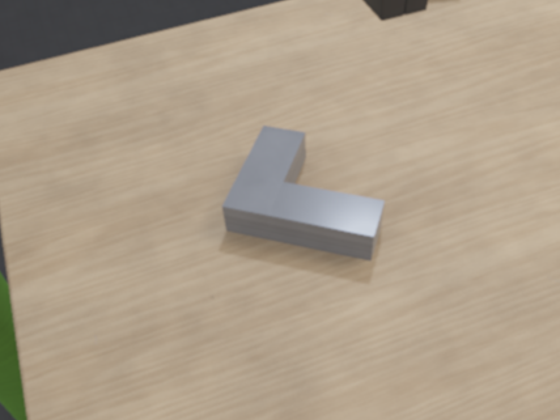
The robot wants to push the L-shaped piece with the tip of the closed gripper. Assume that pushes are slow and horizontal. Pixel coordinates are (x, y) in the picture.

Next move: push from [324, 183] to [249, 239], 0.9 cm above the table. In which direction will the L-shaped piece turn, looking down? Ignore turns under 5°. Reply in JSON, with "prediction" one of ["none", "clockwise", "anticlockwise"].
{"prediction": "clockwise"}
